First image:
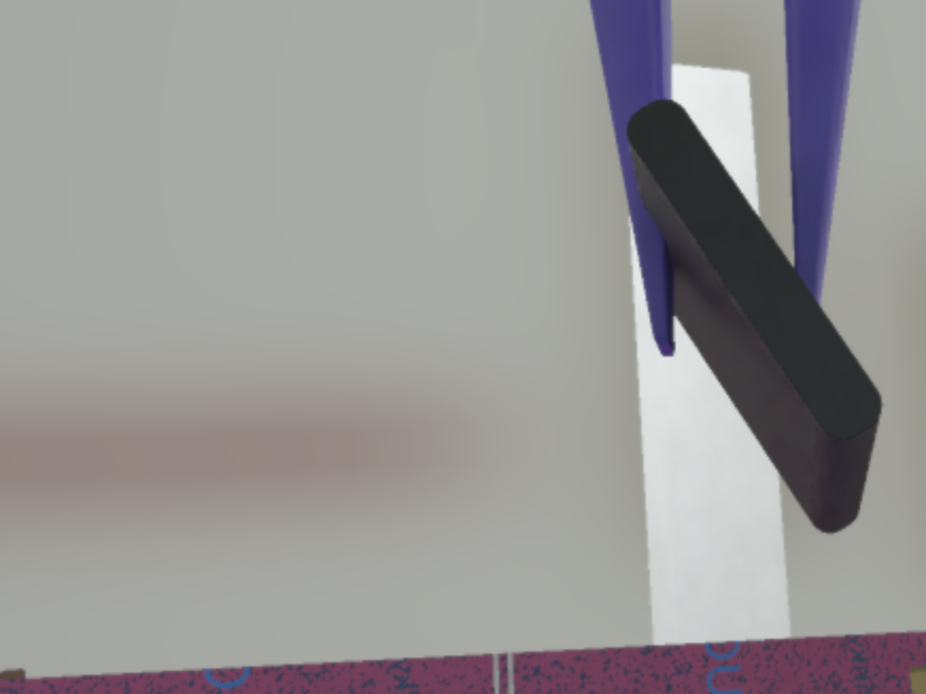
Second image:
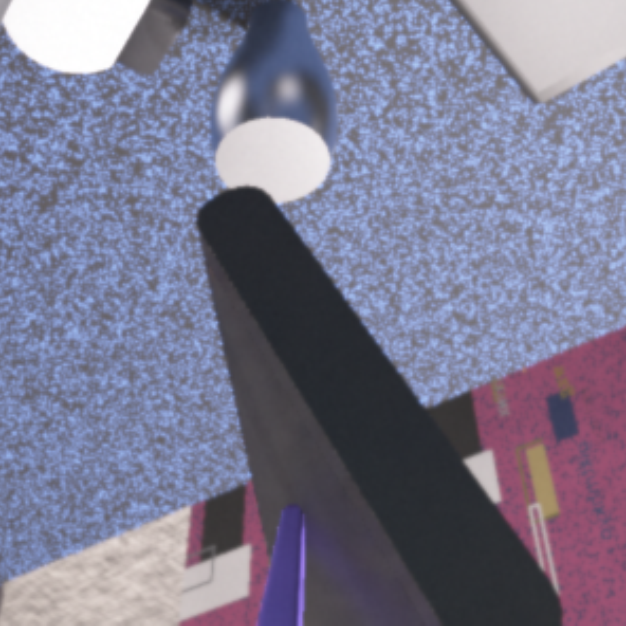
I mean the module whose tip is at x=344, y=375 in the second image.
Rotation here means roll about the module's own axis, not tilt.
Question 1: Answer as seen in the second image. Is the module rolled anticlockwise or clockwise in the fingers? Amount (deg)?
31.4 degrees anticlockwise
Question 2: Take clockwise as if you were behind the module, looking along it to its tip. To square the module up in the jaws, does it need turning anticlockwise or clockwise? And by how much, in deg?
31.4 degrees anticlockwise
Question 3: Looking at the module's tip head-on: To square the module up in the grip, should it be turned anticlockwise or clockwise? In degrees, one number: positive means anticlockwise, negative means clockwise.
-31.4
